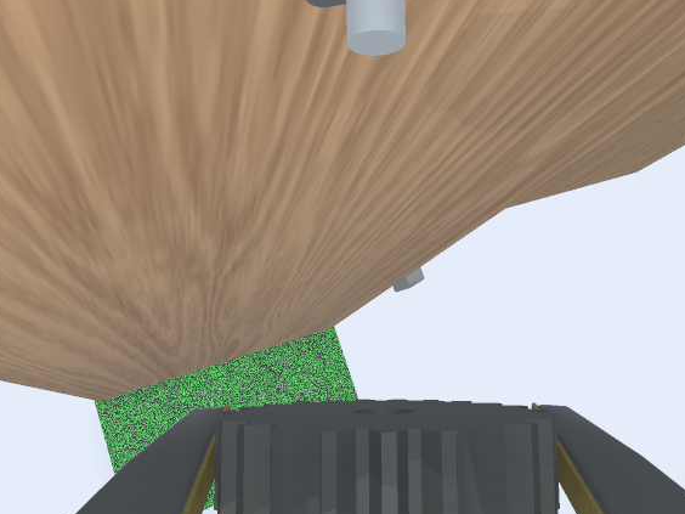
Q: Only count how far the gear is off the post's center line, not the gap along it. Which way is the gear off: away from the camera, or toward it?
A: toward

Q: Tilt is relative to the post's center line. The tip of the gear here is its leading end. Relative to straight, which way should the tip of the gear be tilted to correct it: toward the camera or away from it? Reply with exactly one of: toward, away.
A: toward

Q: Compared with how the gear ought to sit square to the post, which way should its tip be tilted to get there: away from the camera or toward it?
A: Toward it

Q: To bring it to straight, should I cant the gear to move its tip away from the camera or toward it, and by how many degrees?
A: Tip toward the camera, 4°
